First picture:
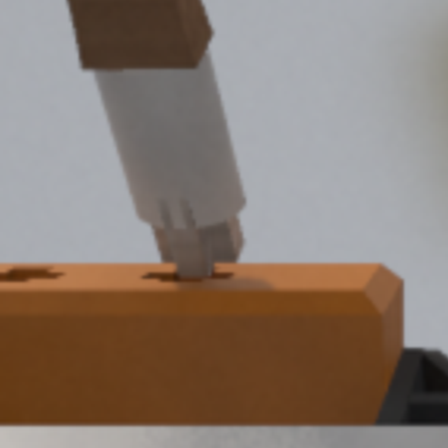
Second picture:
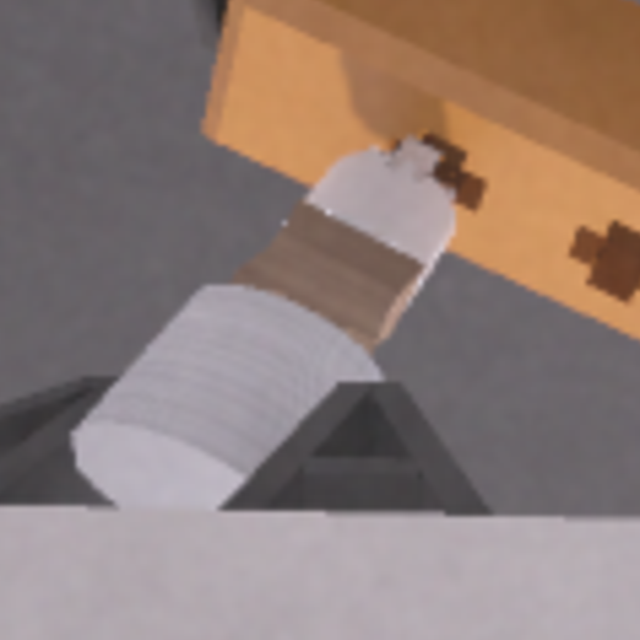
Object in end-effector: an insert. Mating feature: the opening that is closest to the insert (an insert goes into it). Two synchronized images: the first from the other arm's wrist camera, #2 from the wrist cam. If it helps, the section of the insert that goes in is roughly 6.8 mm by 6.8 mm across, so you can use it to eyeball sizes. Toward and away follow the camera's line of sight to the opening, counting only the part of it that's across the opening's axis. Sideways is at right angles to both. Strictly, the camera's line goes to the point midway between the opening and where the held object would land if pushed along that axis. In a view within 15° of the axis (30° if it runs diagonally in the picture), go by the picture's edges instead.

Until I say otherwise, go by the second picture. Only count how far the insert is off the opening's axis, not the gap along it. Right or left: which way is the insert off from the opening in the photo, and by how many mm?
Left, 1.4 mm
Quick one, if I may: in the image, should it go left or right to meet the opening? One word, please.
right
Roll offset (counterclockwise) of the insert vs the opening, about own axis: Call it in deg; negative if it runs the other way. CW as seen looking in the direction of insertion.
-5
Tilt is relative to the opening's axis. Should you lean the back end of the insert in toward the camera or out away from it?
away
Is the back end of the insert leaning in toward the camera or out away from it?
toward
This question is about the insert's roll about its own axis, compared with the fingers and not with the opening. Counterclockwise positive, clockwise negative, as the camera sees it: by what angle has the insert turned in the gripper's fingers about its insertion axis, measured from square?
-29°
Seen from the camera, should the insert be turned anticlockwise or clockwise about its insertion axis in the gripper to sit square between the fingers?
Anticlockwise
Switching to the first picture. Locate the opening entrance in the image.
(188, 275)
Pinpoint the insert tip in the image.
(204, 254)
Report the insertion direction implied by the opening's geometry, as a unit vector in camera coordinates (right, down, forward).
[0.00, 0.97, 0.23]
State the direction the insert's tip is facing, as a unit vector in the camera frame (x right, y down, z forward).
[0.06, 0.75, 0.66]
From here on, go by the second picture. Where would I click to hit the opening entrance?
(434, 175)
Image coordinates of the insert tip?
(406, 182)
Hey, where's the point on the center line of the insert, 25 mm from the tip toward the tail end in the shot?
(327, 291)
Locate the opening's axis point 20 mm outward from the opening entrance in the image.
(318, 361)
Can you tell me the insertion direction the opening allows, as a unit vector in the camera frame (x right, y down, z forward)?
[0.27, -0.69, 0.67]
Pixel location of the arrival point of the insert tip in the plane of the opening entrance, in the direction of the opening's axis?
(416, 167)
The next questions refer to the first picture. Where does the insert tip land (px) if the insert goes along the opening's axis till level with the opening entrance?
(205, 275)
